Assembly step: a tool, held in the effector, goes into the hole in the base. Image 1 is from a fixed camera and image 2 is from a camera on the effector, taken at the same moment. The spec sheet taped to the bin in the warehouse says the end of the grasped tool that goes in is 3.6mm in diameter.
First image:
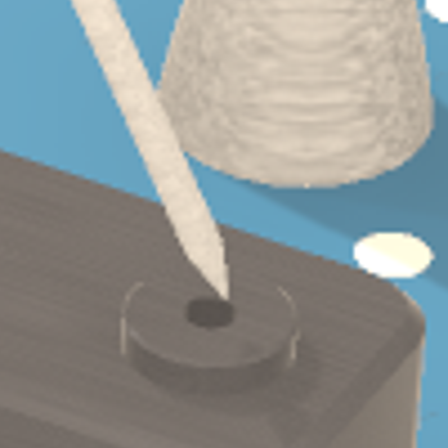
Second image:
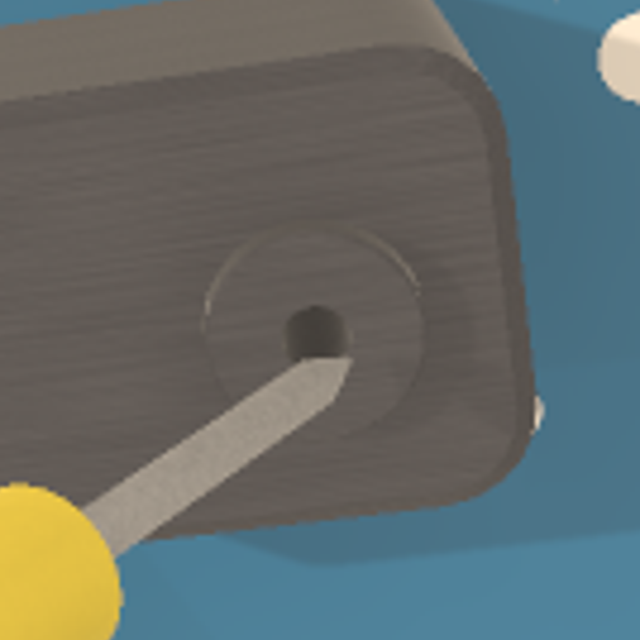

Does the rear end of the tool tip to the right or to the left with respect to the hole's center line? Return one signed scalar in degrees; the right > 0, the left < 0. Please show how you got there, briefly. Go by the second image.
Tip at (348, 359)
30 mm back along its center line: (134, 508)
If it were straight, that would be at (382, 514)
The difference has a component of 243.8 px to the left
At about 16.28 px/mm, that's 243.8 / 16.28 = 15.0 mm
Its rear end leans asin(15.0 / 30) = 30° that way, so its tip points to the right
=> -30

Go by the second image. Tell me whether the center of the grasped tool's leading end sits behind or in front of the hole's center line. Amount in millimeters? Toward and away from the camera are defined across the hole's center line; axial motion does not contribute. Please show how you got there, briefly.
The second image: tip at (348, 359), hole at (316, 339)
The first image: tip at (226, 298), hole at (210, 312)
Let g be the gap along the axis, d the offset away from the second image's camera, and s the offset to the right in the second image
s ≈ 2.0 mm
In the second image it looks 1.9 mm out along the axis: 0.31 g + 0.95 d - 0.02 s = 1.9
In the first image it looks 1.5 mm out along the axis: 0.82 g - 0.53 d - 0.21 s = 1.5
Solving: g = 3.0 mm, d = 1.1 mm
=> 1.1 mm behind

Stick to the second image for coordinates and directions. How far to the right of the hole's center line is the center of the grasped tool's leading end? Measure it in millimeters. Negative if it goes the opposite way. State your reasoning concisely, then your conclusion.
Tip at (348, 359), hole at (316, 339)
Gap along the axis ≈ 3.0 mm
Pushed straight in, it lands at (345, 347)
Its miss has a component of 27.4 px to the right
Scale that way ≈ 13.65 px/mm
Offset = 27.4 / 13.65 = 2.0 mm
=> 2.0

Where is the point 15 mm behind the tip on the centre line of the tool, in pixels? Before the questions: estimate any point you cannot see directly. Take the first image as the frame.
(163, 156)

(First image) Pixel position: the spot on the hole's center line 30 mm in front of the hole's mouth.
(226, 42)

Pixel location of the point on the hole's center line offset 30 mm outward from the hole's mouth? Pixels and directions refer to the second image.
(342, 485)

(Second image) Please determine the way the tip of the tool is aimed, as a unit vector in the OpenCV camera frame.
[0.59, -0.27, 0.76]

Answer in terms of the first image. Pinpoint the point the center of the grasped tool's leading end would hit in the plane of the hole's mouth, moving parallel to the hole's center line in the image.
(225, 324)
